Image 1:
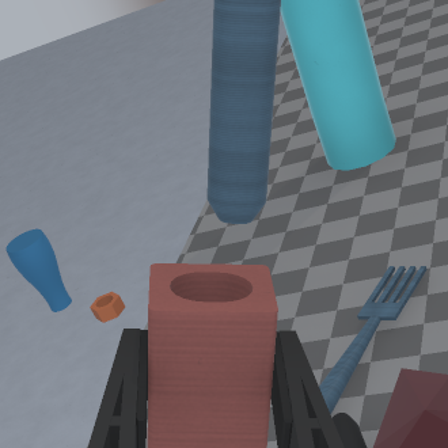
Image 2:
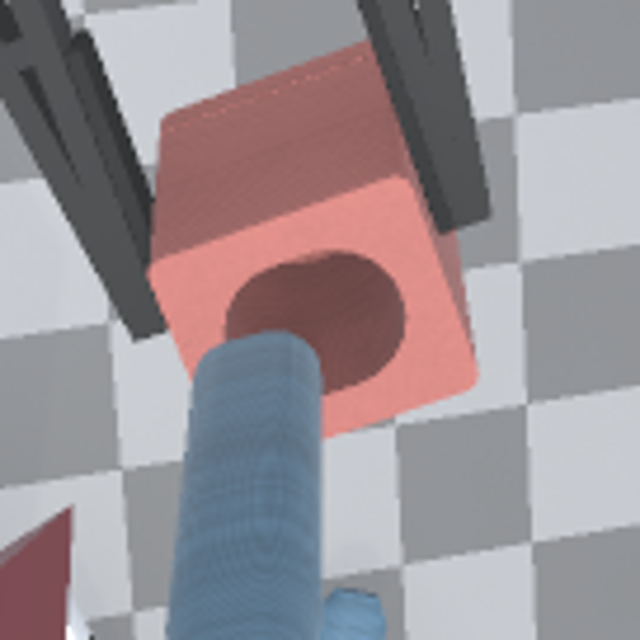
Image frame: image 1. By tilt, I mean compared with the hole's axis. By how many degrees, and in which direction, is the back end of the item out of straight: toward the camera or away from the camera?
4°, toward the camera
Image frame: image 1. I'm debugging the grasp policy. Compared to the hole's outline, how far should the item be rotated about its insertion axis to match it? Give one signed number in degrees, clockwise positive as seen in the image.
-6°
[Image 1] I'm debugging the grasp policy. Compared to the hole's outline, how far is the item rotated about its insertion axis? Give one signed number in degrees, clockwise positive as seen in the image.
6°
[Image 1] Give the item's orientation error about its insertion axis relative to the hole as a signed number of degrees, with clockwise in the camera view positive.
6°
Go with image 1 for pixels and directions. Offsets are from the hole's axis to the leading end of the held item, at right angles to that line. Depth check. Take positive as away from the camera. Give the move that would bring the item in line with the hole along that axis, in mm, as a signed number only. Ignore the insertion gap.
+4.8
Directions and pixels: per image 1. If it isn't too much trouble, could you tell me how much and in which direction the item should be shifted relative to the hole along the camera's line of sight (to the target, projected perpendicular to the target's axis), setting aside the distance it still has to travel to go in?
4.8 mm away from the camera
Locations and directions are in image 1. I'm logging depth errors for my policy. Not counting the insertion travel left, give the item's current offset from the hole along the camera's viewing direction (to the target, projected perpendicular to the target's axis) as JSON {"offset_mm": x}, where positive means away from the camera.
{"offset_mm": -4.8}
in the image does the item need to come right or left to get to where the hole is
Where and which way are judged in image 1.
left
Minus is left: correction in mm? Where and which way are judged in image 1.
-4.2 mm
